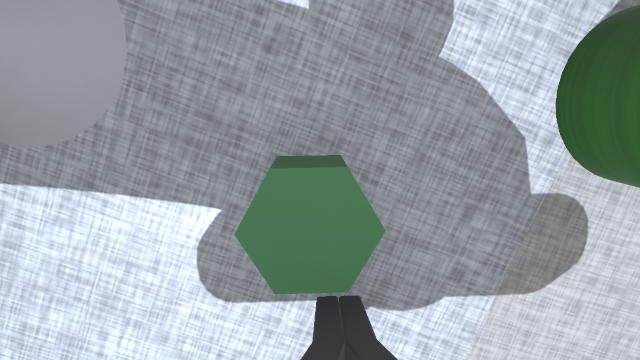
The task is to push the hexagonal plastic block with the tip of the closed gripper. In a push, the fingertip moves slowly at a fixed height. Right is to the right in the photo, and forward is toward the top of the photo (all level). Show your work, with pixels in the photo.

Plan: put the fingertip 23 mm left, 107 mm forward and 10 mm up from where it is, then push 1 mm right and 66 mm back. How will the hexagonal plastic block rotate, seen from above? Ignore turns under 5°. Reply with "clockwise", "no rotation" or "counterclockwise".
Center of mass: (310, 219)
Path: (274, 32) to (282, 224)
Looking along the push, its line passes 10 mm right of the center of mass.
Pushing on the right turns it counterclockwise.
Answer: counterclockwise
